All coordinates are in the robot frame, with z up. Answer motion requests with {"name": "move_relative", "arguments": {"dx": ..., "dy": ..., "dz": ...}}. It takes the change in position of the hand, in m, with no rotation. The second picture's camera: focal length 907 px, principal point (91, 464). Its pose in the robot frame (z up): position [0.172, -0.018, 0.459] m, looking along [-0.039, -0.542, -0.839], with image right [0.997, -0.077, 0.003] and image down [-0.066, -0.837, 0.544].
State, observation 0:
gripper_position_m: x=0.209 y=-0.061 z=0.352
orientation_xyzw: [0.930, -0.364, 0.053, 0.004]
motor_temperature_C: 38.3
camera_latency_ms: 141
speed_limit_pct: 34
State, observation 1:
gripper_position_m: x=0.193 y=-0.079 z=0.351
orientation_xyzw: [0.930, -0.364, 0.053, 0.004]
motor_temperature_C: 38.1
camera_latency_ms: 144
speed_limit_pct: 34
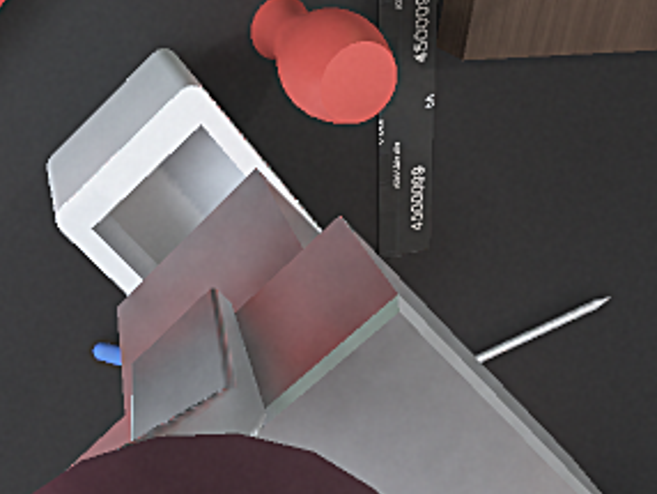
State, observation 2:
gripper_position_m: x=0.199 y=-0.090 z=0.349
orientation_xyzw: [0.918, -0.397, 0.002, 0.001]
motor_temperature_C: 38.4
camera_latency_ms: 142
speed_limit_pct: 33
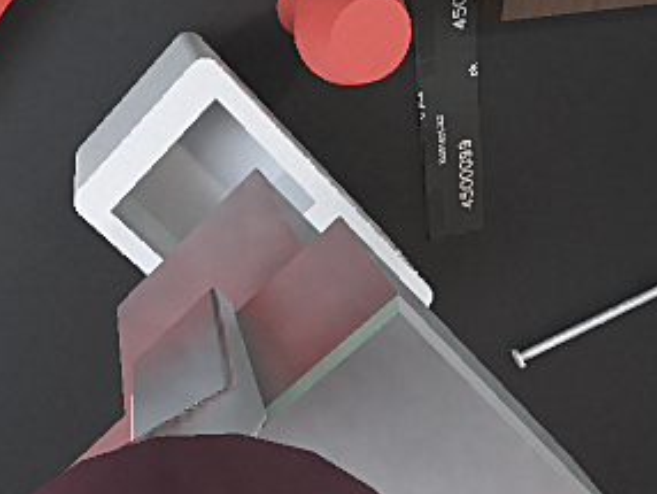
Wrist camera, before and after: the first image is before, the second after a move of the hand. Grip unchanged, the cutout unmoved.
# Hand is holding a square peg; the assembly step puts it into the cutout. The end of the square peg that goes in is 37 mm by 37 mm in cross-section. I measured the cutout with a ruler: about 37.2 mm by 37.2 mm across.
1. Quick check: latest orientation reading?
[0.918, -0.397, 0.002, 0.001]
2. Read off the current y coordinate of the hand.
-0.090
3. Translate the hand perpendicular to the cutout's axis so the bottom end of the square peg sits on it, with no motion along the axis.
{"name": "move_relative", "arguments": {"dx": 0.000, "dy": 0.000, "dz": 0.000}}
